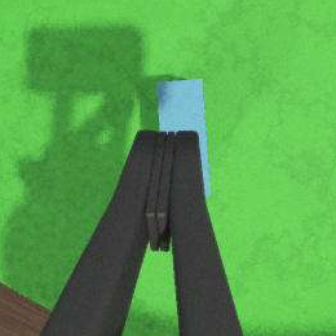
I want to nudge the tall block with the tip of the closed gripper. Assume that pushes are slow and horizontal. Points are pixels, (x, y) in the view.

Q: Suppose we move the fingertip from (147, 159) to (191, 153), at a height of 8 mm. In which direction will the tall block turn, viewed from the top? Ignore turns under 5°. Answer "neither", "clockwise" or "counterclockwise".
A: counterclockwise
